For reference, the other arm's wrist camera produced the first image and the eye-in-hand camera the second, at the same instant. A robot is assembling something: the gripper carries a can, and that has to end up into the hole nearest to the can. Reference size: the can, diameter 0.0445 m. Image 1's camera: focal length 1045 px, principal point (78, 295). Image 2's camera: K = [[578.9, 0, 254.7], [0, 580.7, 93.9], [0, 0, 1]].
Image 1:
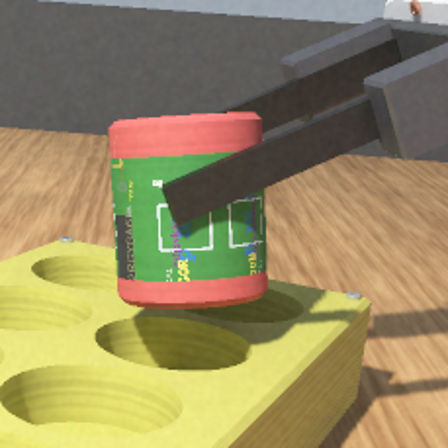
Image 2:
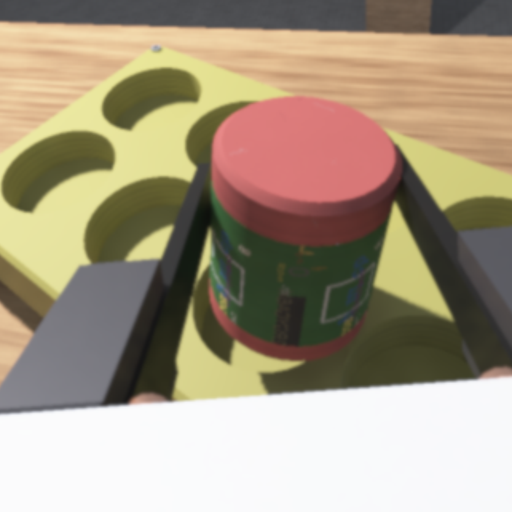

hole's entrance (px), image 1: (173, 342)
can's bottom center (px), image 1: (192, 297)
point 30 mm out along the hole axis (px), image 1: (182, 243)
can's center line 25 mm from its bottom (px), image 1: (188, 214)
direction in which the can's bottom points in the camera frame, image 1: [0.06, 0.99, 0.14]
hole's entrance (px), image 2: (266, 296)
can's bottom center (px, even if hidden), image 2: (288, 293)
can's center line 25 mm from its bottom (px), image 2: (296, 229)
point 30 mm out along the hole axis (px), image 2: (255, 234)
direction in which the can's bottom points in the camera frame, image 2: [-0.06, 0.84, 0.53]
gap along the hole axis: 11.5 mm
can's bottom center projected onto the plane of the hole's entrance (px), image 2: (291, 315)
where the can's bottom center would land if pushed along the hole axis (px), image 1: (188, 334)
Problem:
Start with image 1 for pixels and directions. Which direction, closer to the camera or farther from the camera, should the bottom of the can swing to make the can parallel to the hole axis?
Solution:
farther
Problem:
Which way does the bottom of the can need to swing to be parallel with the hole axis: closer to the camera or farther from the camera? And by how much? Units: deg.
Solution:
8° farther
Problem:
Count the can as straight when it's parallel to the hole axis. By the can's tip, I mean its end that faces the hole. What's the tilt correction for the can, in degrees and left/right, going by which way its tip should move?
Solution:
8° left
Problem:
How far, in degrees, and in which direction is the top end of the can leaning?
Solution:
8° to the left
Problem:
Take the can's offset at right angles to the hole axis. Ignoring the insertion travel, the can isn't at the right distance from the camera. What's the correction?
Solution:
Bring it closer to the camera.
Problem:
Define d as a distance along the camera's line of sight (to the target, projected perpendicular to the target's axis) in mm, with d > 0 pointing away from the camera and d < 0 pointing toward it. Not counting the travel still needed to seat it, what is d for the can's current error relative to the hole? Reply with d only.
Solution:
8.9
